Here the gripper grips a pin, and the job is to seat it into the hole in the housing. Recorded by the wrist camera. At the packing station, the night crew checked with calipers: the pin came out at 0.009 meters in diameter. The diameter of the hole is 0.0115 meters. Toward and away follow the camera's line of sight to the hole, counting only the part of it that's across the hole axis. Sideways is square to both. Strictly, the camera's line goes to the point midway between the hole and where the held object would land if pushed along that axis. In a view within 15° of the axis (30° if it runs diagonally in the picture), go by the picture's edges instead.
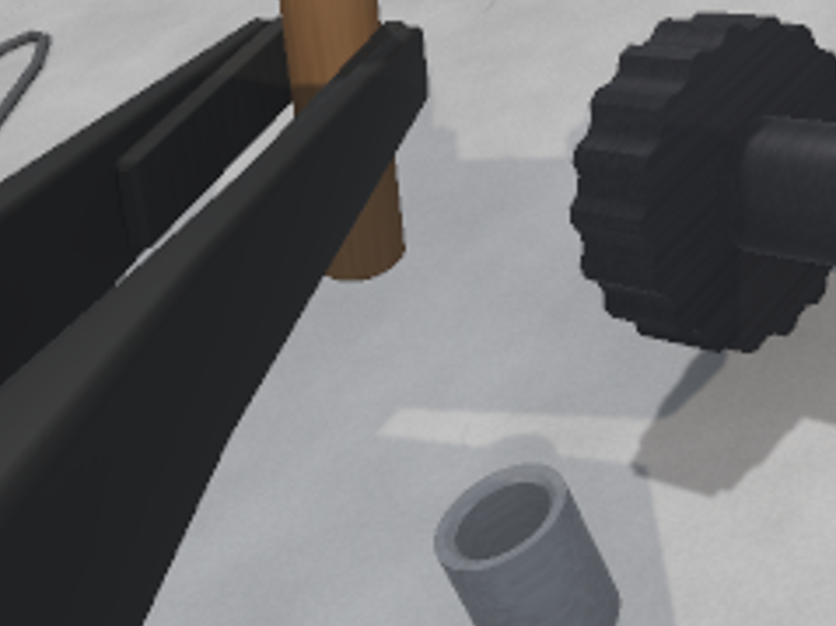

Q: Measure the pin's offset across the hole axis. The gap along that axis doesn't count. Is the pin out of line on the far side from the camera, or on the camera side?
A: On the camera side, 1.2 mm.

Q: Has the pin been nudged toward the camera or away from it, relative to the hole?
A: Toward it

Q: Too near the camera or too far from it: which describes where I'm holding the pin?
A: Too near the camera.

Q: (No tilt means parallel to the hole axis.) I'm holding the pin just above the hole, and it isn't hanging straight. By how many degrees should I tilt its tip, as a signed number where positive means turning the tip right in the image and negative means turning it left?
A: 16°

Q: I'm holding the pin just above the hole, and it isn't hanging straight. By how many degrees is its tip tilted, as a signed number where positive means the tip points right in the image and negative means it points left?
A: -16°

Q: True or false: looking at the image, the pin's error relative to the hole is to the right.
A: False

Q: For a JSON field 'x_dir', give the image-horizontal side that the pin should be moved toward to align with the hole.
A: right
